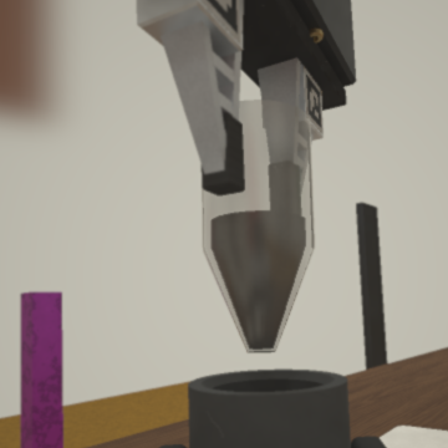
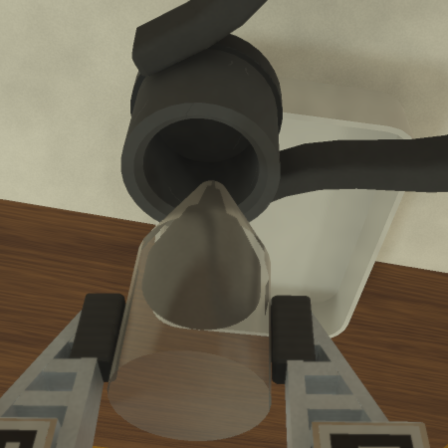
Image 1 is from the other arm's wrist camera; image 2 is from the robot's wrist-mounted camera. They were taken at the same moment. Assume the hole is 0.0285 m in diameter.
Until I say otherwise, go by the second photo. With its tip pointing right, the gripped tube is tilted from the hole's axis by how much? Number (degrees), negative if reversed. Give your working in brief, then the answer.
Tip at [212, 192]
50 mm back along its center line: [193, 368]
If it were straight, that would be at [198, 368]
The difference has a component of 5.7 px left
At about 5.71 px/mm, that's 5.7 / 5.71 = 1.0 mm
Its tail end leans asin(1.0 / 50) = 1° that way, so its tip points right
Final answer: +1
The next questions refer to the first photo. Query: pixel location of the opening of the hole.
[267, 379]
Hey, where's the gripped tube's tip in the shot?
[261, 351]
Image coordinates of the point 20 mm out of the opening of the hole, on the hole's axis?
[264, 298]
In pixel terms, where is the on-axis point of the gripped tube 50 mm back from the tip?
[256, 150]
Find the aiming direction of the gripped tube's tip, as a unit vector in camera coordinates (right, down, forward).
[0.03, 0.99, -0.10]
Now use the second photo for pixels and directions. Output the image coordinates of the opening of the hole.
[200, 174]
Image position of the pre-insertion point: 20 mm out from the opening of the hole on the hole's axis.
[195, 229]
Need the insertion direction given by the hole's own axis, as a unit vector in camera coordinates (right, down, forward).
[0.01, -0.71, 0.70]
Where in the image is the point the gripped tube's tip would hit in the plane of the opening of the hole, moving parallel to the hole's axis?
[213, 174]
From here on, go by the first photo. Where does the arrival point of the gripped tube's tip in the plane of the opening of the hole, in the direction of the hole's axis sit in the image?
[262, 381]
